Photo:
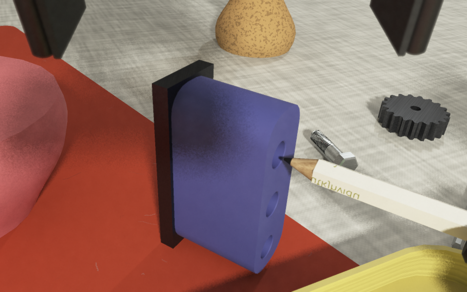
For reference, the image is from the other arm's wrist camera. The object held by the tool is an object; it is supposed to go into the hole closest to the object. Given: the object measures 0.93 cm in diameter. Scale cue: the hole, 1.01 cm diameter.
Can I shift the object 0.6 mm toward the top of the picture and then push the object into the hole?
Yes. It's already straight, so go ahead.
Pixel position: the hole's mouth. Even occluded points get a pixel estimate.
(279, 155)
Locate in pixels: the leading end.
(284, 158)
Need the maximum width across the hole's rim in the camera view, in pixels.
29
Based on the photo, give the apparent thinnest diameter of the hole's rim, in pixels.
9
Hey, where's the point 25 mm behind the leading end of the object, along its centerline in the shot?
(354, 184)
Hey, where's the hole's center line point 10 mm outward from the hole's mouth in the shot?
(305, 164)
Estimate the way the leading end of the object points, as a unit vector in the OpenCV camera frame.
[-0.85, -0.32, 0.41]
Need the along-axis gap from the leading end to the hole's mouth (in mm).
2.0
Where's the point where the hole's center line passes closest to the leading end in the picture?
(284, 157)
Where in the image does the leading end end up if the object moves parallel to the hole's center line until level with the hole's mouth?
(279, 156)
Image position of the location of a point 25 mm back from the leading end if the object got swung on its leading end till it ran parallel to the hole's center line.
(354, 184)
